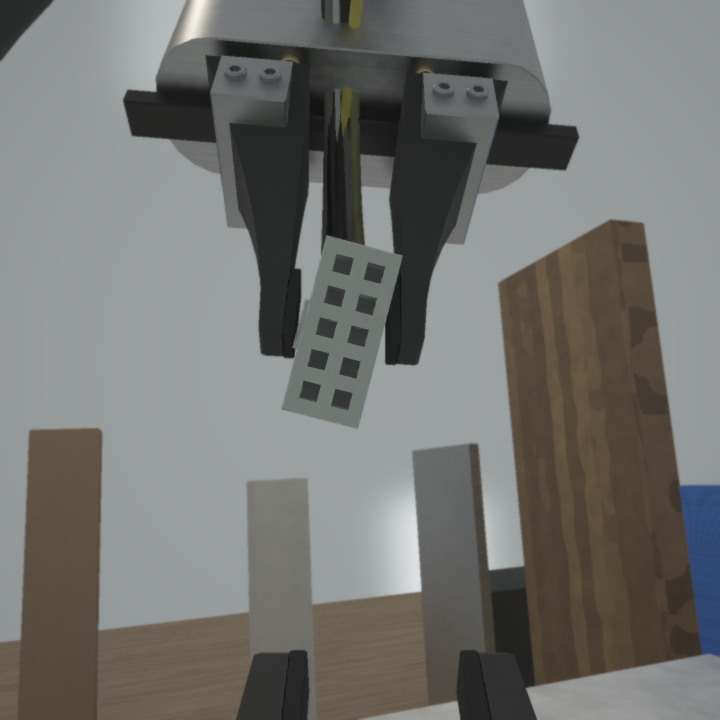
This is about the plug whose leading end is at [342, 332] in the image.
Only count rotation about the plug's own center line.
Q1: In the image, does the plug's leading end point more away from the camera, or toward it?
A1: toward

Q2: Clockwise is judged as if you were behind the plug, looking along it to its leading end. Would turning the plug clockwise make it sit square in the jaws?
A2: yes

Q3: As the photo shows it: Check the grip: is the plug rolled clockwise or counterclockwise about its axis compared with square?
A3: clockwise
